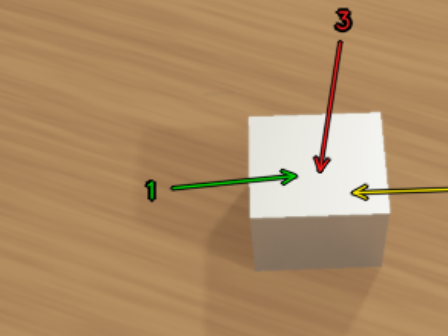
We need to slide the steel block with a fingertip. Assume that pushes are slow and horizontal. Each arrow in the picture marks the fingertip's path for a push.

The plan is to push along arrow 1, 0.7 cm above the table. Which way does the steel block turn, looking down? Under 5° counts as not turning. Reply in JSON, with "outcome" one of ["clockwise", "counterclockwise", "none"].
{"outcome": "clockwise"}
